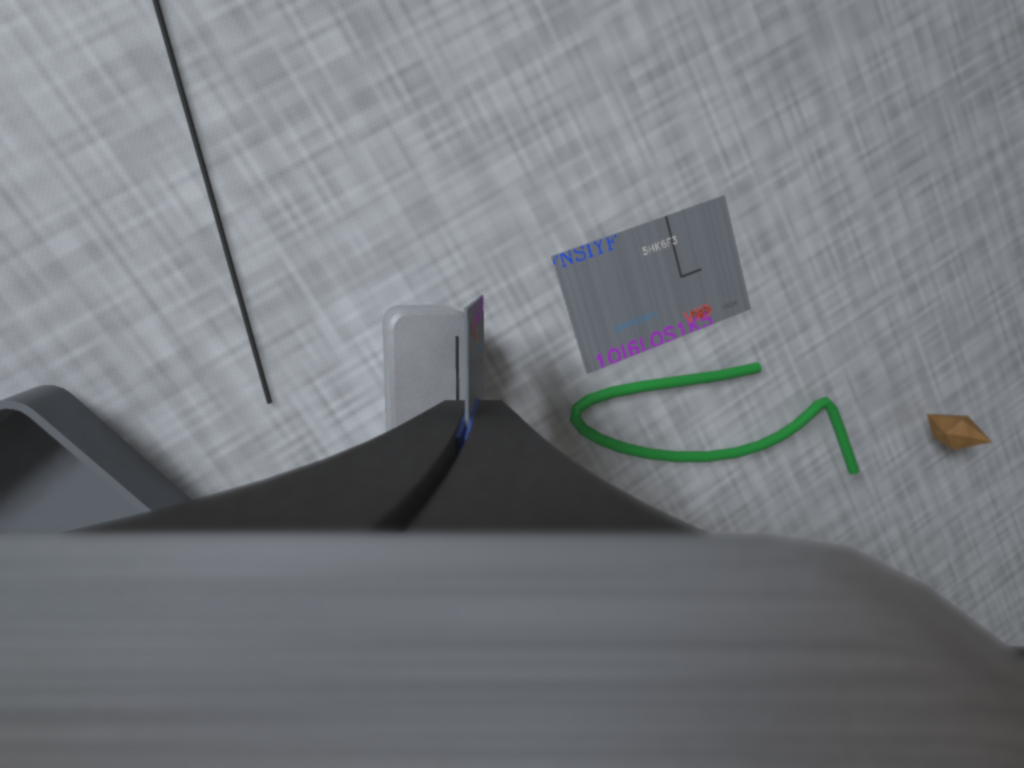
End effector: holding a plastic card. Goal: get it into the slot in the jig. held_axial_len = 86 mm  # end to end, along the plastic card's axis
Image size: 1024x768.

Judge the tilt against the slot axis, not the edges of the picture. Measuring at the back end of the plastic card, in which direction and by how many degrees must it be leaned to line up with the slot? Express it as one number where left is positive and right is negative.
-14.7°
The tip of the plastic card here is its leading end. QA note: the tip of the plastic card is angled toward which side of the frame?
Right
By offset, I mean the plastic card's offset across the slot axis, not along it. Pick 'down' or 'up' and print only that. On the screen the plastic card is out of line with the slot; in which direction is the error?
up
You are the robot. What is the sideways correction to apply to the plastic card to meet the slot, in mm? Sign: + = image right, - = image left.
-9 mm
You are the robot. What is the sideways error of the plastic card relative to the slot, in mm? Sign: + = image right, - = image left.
+9 mm
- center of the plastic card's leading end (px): [482, 370]
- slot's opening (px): [457, 409]
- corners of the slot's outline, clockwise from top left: [455, 338], [458, 338], [460, 478], [457, 478]
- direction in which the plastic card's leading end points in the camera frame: [0.00, -0.16, 0.99]
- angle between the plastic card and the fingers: 0.0°
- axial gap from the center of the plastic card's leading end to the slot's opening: 3 mm
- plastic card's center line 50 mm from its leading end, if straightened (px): [520, 397]
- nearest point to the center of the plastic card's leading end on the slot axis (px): [459, 411]
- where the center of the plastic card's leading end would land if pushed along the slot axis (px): [481, 369]
